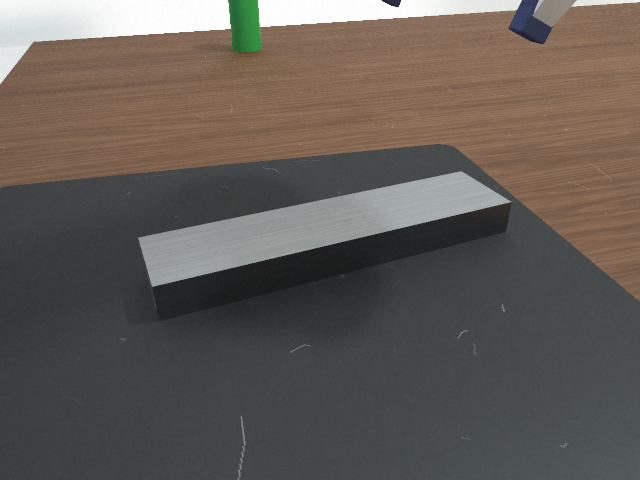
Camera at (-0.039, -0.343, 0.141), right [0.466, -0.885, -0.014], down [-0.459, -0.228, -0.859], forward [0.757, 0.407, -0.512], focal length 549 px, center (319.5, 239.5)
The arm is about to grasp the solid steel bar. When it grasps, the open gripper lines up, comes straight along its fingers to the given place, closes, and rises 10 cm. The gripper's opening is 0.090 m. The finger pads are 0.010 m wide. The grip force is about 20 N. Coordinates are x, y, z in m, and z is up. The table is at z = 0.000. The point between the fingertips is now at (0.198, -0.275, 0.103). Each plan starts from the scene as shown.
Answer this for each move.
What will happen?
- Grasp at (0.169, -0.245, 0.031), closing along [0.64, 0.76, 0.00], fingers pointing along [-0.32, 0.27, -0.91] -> The fingers miss it, and close on air.
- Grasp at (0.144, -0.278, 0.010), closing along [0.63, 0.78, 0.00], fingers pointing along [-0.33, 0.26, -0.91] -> A finger hits the solid steel bar on the way in.
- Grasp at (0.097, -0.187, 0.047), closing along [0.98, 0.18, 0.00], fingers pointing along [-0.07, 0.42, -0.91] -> The fingers miss it, and close on air.
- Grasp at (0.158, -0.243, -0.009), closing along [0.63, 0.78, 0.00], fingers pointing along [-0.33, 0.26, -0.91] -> A finger hits the table on the way in.
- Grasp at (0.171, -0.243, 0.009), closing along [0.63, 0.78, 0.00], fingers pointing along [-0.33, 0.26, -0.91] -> It's held firmly, and lifts cleanly.
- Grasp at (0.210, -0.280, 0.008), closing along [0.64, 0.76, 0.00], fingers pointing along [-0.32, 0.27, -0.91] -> It swings in the fingers, since they grip too far from its center of mass.
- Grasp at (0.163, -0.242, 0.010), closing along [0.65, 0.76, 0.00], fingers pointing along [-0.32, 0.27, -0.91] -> It's held firmly, and lifts cleanly.
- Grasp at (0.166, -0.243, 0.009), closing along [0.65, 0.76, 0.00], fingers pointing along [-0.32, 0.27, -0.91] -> It's held firmly, and lifts cleanly.
